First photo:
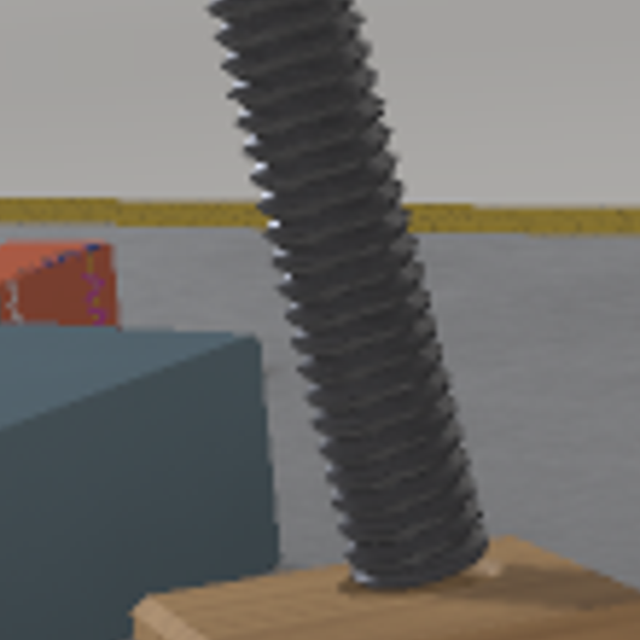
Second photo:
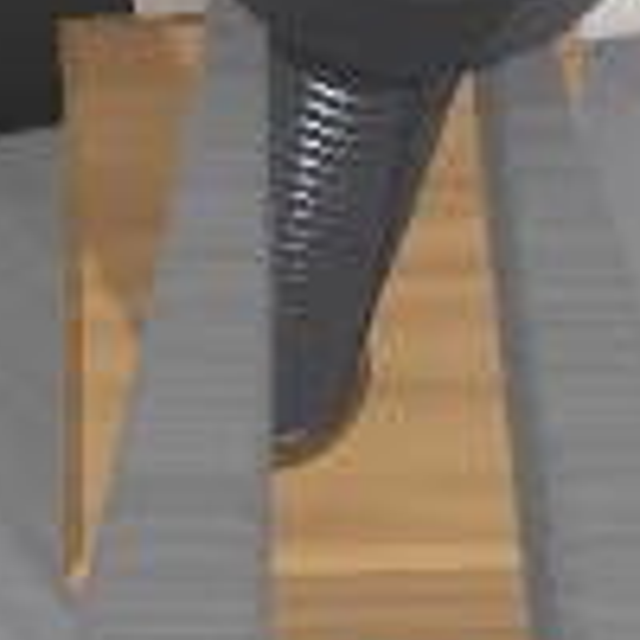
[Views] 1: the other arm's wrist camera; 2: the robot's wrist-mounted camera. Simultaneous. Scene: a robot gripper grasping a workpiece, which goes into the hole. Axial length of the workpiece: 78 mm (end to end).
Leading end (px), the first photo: [421, 563]
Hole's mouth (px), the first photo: [423, 577]
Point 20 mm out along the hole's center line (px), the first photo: [395, 335]
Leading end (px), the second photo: [261, 360]
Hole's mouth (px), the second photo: [261, 365]
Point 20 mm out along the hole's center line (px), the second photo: [243, 288]
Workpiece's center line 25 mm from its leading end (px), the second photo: [305, 212]
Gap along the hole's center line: 1.2 mm
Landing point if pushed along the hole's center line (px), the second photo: [262, 365]
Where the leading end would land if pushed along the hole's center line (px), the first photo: [422, 577]
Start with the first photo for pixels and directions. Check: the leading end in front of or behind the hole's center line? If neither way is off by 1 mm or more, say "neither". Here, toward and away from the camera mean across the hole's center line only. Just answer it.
neither
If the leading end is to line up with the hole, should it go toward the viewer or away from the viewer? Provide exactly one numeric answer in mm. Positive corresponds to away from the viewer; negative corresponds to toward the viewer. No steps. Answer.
0.0
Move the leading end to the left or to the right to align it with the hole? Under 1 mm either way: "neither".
neither
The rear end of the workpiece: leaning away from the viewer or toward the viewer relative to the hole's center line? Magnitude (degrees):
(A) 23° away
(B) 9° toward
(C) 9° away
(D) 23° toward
B
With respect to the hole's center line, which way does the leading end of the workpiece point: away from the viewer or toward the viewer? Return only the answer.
Away
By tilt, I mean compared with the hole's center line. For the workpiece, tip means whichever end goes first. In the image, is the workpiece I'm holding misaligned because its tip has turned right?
Yes
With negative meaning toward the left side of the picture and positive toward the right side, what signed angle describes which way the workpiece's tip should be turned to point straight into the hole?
-7°
